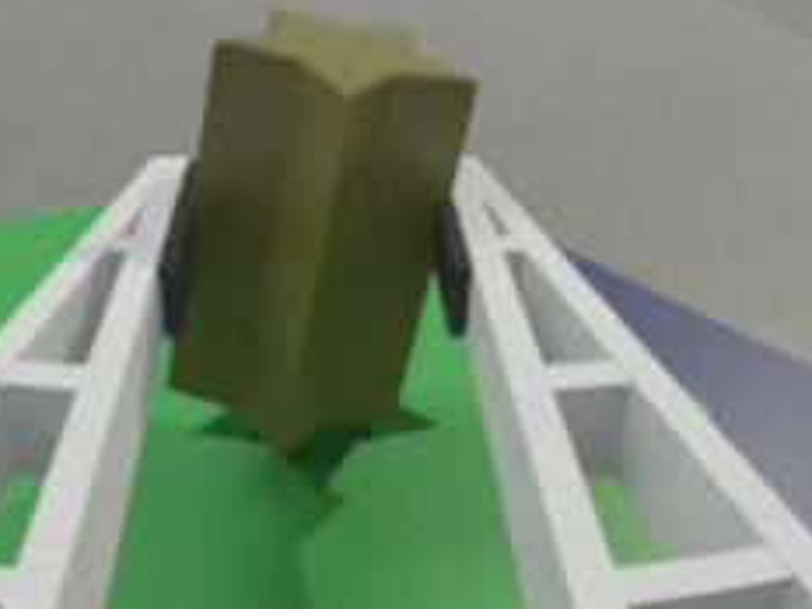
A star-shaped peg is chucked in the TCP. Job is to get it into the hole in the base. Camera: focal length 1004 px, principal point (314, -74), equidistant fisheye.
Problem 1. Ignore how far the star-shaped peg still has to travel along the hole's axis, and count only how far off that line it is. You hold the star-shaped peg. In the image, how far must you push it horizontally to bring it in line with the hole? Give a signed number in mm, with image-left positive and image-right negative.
-4 mm
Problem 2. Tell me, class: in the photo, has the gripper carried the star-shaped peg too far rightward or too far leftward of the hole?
It has carried it too far leftward.
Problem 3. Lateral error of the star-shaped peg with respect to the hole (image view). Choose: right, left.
Left
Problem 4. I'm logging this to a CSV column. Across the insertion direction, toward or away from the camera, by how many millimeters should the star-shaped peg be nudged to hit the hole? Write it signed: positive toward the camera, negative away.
-7
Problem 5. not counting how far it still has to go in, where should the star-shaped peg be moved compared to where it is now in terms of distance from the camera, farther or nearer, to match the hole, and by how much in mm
farther, 7 mm
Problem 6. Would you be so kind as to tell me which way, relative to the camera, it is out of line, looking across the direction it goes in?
Toward the camera
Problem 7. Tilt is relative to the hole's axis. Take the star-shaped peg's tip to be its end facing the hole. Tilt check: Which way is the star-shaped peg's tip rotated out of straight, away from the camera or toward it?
The tip is rotated 2° toward the camera.
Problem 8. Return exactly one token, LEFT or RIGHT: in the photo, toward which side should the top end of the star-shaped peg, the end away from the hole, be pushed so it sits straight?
LEFT
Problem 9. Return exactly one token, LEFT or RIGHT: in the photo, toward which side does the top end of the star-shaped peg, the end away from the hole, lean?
RIGHT
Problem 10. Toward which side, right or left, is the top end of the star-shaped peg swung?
right
